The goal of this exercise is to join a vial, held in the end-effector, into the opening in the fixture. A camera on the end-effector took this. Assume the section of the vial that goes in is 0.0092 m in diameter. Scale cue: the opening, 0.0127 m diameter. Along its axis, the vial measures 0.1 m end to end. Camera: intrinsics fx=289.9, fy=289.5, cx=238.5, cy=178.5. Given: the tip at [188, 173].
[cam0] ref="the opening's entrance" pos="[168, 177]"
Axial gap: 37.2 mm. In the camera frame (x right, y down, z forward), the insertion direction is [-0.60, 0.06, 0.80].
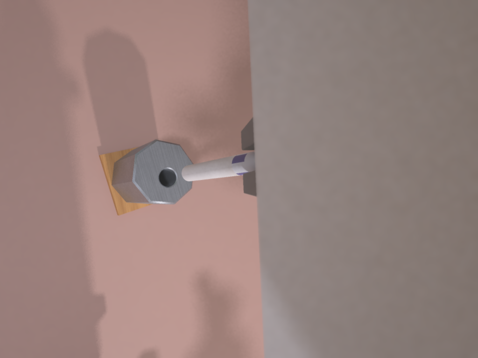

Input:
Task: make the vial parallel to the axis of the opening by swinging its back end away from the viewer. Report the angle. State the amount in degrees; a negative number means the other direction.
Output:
0
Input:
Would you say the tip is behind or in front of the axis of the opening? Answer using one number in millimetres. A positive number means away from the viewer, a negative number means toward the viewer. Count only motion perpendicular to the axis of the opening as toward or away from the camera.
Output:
-3.8
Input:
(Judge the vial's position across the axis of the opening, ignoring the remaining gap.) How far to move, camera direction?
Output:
3.8 mm away from the camera.
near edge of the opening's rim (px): [159, 179]
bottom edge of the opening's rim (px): [169, 186]
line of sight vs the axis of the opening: 24°
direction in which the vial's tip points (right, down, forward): [-0.60, 0.06, 0.80]
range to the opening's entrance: 20.5 cm
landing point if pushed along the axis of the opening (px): [162, 177]
